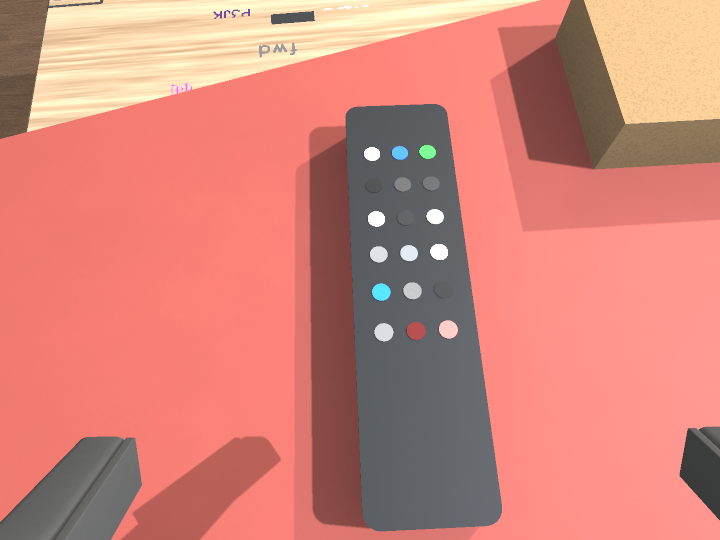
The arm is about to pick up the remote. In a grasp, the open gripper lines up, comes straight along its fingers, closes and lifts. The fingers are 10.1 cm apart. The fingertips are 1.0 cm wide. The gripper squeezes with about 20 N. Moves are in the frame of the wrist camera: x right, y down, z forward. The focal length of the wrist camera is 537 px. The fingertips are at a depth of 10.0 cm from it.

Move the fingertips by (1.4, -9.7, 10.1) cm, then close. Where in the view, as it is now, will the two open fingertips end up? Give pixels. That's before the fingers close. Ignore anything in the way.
(288, 105) and (558, 102)

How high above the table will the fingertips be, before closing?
5.2 cm

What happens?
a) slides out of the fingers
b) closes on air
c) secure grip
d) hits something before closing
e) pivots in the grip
b

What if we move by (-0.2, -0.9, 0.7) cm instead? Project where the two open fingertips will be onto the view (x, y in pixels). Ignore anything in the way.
(143, 401) and (651, 393)

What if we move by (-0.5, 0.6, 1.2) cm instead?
(137, 471) and (622, 462)

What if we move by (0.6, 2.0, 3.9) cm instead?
(225, 483) and (614, 476)
